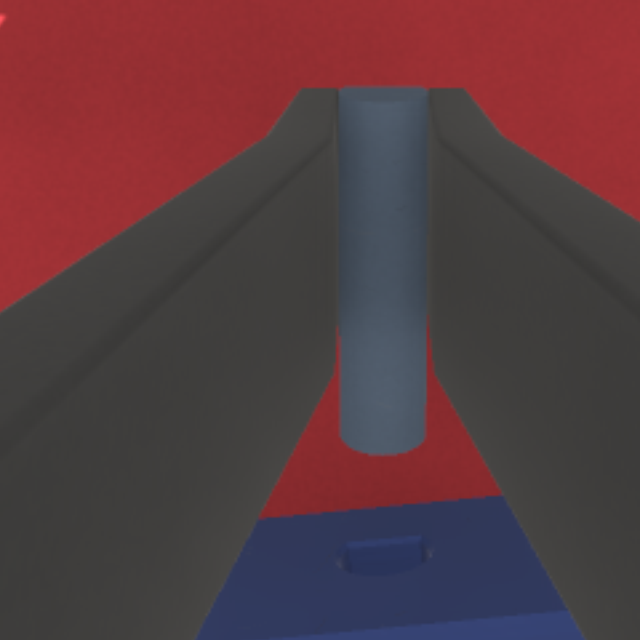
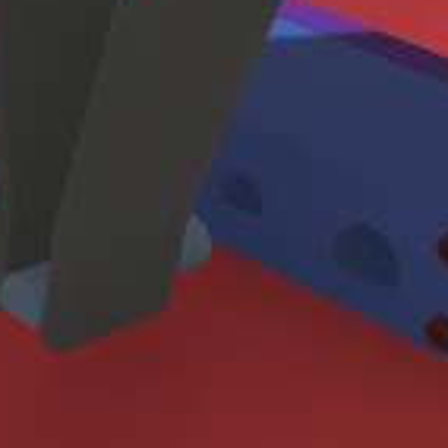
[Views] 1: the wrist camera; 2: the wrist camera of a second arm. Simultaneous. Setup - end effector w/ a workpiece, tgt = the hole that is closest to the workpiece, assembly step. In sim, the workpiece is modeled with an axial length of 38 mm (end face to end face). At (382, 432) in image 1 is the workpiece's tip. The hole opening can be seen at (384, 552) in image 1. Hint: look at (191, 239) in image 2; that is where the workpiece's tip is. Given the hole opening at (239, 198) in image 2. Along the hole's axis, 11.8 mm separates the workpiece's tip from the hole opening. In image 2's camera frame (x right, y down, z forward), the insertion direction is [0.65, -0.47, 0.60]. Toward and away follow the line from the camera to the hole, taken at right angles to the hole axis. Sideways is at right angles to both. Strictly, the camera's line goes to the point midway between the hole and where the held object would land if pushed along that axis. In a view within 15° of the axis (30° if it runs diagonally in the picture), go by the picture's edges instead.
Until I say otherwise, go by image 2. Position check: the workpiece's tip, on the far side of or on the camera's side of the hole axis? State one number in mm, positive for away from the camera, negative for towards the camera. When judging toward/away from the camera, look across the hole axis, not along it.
+2.8

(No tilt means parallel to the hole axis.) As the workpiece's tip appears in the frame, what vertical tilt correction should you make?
Tip tilted up

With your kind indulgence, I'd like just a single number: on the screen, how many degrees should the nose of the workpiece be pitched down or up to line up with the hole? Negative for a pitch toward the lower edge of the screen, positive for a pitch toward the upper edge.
+10.6°
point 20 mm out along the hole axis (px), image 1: (365, 366)
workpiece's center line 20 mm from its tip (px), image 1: (383, 258)
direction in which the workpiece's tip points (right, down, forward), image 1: [0.00, 0.99, 0.16]
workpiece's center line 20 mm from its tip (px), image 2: (105, 271)
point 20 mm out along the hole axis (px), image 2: (164, 249)
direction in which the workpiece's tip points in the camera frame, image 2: [0.71, -0.29, 0.64]
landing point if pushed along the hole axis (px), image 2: (233, 209)
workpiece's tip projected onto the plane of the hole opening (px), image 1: (393, 539)
